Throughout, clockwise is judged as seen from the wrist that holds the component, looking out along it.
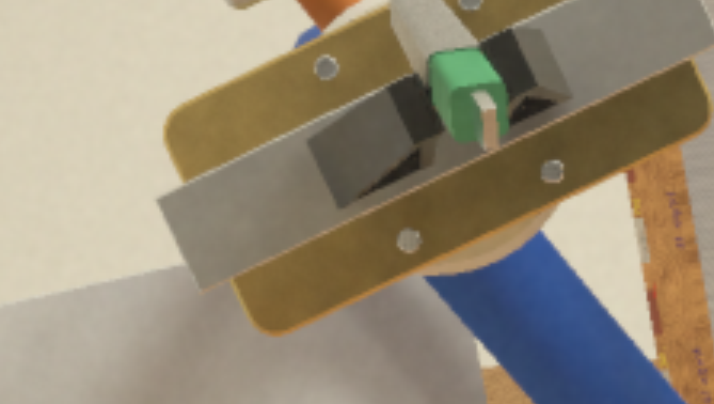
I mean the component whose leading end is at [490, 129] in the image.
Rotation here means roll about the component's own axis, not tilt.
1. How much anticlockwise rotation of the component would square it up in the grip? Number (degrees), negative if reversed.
-18

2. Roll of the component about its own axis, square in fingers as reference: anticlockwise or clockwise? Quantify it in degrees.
Anticlockwise, 18°
